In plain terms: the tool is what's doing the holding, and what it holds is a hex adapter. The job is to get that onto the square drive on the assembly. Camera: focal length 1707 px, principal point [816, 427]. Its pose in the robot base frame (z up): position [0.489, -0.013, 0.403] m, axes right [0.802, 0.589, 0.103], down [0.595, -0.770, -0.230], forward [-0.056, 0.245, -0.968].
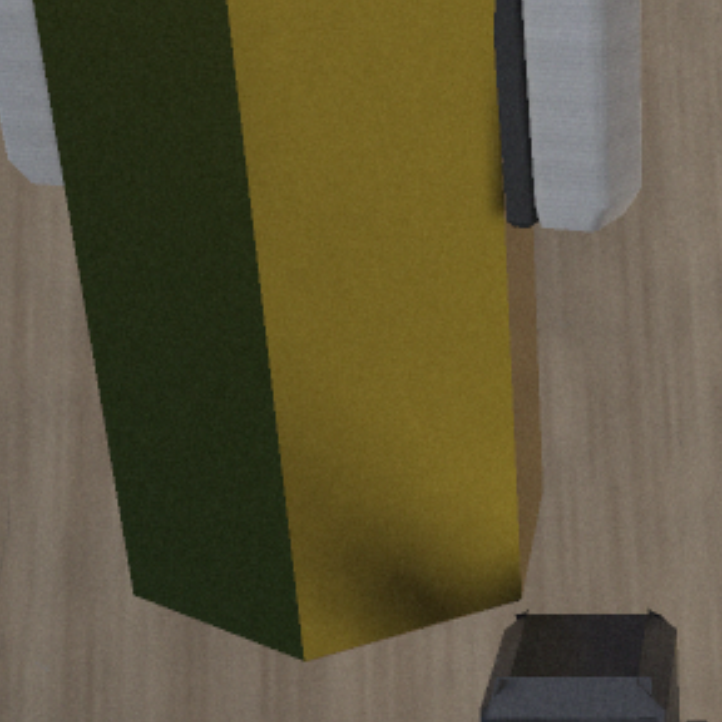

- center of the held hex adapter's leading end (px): [351, 543]
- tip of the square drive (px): [580, 644]
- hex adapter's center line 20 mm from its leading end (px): [326, 290]
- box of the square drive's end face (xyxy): [494, 607, 660, 684]
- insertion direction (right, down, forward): [0.00, 0.92, 0.39]
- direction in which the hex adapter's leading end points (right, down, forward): [-0.04, 0.89, 0.46]
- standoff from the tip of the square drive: 4.4 mm
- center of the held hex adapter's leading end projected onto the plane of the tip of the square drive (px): [357, 596]

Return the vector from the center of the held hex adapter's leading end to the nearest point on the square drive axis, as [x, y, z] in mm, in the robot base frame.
[15.9, 6.6, 7.4]

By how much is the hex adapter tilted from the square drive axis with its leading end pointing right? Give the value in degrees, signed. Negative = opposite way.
-1

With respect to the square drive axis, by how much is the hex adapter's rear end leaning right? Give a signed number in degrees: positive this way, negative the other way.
1

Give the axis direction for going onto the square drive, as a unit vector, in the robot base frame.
[0.53, -0.62, -0.59]

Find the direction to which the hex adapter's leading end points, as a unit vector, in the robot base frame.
[0.47, -0.59, -0.65]

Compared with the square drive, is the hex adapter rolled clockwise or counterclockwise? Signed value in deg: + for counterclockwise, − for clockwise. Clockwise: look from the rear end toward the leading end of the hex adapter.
2

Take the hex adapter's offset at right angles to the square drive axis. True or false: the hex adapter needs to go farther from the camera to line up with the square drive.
False

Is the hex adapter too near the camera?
No
